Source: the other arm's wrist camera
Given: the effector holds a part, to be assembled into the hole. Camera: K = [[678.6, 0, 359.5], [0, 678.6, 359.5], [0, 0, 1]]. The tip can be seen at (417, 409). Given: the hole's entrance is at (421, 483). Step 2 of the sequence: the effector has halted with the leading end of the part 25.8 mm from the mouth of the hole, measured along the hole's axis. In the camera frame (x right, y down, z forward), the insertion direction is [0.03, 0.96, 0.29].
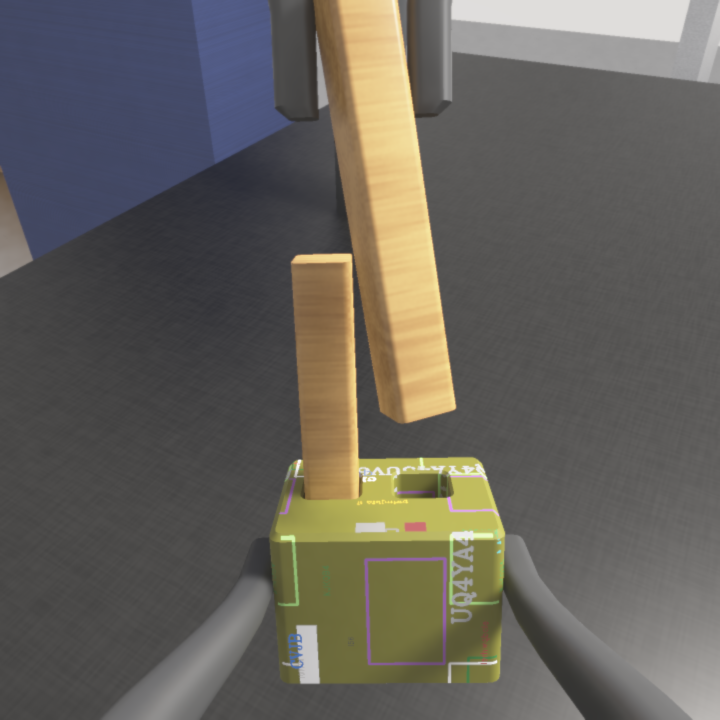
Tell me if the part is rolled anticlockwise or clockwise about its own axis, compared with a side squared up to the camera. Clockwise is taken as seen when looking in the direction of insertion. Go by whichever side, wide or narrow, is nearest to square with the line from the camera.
anticlockwise
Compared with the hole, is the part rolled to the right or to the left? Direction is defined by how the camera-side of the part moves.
right
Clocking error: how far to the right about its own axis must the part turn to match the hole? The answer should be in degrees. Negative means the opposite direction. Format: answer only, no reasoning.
-21
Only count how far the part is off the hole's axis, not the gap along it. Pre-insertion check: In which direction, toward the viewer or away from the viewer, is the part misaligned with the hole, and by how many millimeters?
Toward the viewer, 19 mm
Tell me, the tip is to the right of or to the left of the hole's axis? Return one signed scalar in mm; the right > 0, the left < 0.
-1
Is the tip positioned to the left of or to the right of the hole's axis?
left
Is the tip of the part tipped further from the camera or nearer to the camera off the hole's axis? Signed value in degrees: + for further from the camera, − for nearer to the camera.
-4
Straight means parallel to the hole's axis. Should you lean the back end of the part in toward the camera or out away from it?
toward
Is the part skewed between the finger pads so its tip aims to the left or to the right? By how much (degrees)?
right, 8°
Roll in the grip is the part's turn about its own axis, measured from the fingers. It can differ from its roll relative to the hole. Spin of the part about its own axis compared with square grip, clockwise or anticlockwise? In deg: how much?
anticlockwise, 21°
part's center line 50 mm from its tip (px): (376, 149)
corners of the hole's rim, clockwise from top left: (393, 471), (446, 470), (452, 496), (394, 497)
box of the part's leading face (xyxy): [378, 395, 458, 424]
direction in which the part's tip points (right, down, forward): [0.17, 0.96, 0.22]
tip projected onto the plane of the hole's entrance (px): (417, 524)
